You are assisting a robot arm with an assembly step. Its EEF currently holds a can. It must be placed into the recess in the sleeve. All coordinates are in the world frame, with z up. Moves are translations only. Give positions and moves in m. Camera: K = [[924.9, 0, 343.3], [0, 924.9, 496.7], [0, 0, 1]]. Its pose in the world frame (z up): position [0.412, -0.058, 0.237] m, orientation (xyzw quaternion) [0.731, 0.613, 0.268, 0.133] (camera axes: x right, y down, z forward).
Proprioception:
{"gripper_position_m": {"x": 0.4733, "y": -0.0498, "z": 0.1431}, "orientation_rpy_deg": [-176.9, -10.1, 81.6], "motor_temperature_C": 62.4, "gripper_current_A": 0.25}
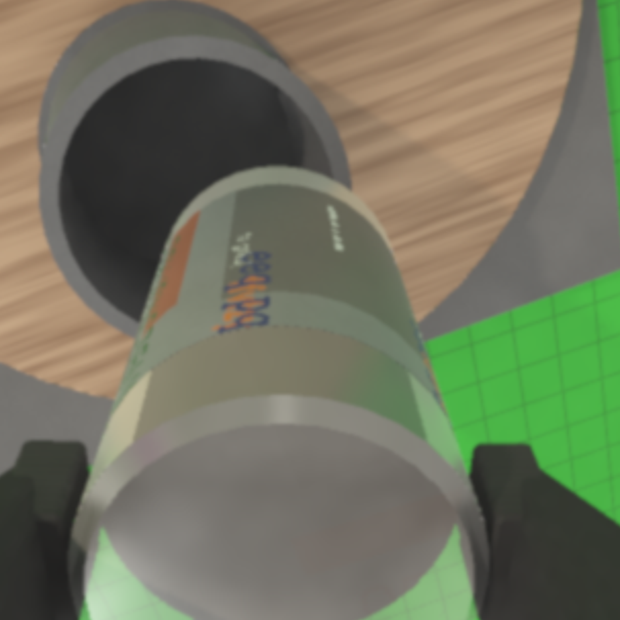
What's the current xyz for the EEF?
{"x": 0.4733, "y": -0.0498, "z": 0.1431}
